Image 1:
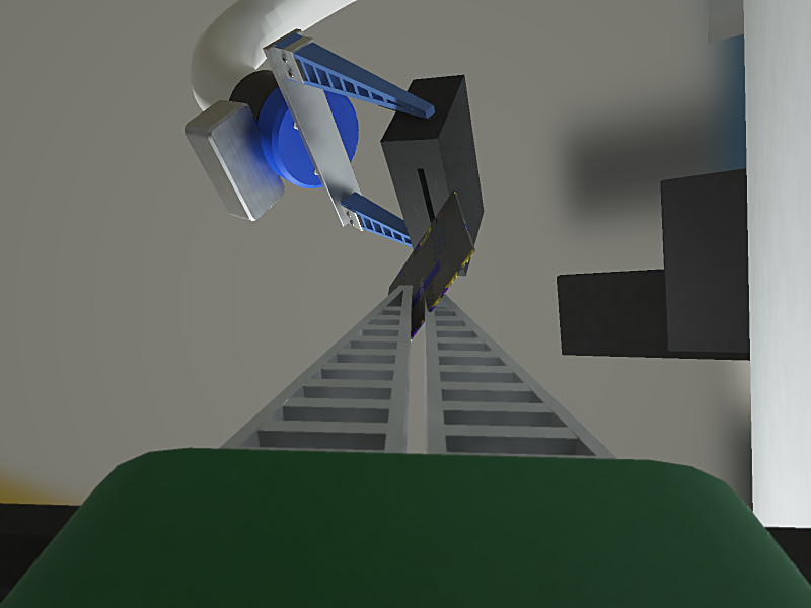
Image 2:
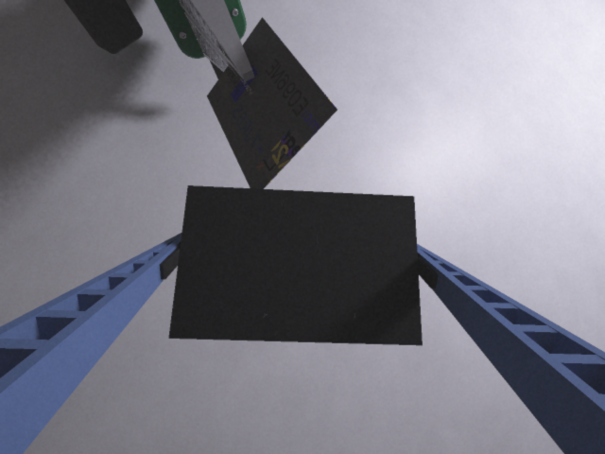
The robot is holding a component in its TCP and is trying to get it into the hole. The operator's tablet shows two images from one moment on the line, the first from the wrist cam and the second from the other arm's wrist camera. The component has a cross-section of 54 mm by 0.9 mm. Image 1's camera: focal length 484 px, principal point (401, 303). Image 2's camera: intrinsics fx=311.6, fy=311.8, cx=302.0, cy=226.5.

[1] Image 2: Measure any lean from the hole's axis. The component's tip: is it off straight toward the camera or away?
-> Toward, by 21°.
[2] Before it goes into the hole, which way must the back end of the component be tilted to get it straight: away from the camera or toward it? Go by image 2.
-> The back end must be tilted 21° toward the camera.
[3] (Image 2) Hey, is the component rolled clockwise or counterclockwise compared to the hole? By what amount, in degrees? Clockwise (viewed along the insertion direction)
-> clockwise, 41°
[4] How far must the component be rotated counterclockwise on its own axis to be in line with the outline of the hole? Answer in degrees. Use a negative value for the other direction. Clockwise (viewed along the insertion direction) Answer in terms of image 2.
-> +41
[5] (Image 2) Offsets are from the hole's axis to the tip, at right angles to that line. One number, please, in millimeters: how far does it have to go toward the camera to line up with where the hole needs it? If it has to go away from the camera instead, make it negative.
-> +1.0 mm
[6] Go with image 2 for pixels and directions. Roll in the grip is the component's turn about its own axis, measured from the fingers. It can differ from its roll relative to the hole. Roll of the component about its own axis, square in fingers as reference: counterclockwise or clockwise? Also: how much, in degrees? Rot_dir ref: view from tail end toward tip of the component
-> clockwise, 32°
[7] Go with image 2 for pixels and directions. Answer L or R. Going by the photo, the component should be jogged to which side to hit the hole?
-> R
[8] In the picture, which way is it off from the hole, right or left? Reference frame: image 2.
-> left
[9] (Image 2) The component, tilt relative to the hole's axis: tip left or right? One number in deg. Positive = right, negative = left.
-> +26
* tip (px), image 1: (420, 240)
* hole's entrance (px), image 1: (432, 217)
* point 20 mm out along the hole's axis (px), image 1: (421, 245)
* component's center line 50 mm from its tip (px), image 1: (420, 280)
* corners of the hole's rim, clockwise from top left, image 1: (417, 168), (423, 168), (444, 257), (439, 257)
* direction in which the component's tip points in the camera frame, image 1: [0.04, -0.40, 0.91]
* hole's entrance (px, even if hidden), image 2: (301, 203)
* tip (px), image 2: (293, 157)
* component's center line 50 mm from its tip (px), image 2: (254, 93)
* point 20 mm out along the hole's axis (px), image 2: (303, 159)
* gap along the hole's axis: 21.3 mm
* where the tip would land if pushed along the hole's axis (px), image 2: (291, 203)
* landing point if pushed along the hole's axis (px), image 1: (432, 209)
